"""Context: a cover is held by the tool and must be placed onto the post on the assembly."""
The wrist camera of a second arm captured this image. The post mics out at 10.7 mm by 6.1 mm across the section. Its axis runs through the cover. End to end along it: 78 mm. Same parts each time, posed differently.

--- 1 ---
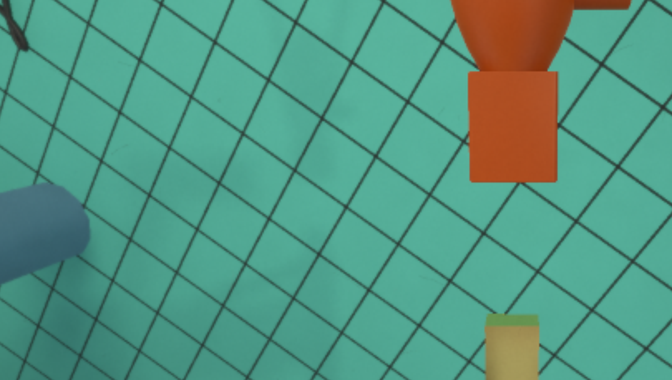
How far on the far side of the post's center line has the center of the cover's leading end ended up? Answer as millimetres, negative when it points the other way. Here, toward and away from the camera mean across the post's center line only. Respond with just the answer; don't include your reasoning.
0.0

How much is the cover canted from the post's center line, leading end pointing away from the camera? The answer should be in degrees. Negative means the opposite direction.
0.0

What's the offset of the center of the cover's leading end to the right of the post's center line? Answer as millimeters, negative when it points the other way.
0.4

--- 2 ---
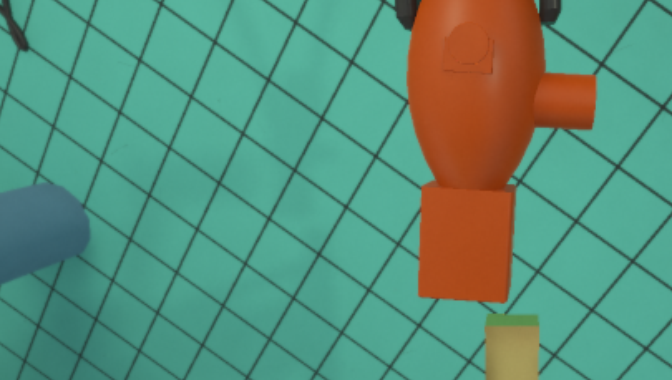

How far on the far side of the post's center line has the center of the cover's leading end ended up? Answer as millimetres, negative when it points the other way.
-6.2

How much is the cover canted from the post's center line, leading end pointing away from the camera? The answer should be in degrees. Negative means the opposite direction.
-2.2

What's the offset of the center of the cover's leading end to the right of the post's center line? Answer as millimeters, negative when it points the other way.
-8.9

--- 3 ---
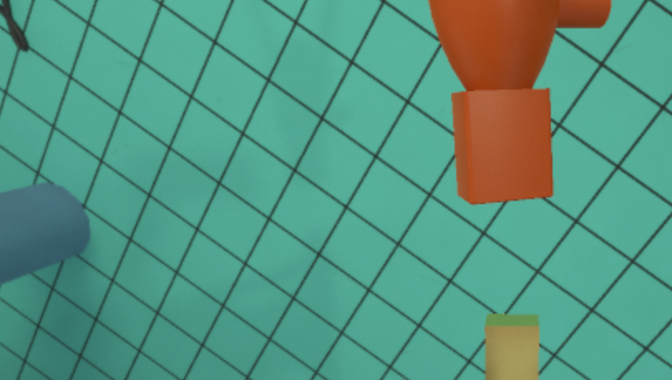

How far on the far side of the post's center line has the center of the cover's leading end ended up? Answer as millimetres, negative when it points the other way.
-1.4

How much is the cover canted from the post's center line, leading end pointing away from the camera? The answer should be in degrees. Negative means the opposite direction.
-0.7

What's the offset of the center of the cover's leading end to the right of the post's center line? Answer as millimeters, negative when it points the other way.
-1.5

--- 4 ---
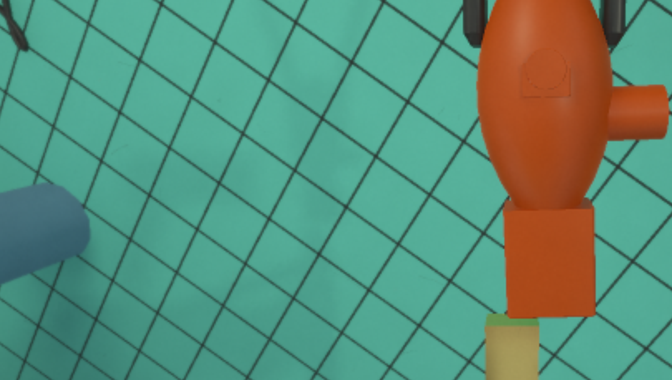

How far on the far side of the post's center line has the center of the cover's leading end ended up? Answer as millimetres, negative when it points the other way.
-5.4

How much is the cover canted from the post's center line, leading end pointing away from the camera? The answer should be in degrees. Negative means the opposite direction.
-0.9

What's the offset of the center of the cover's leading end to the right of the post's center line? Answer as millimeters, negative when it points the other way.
7.5
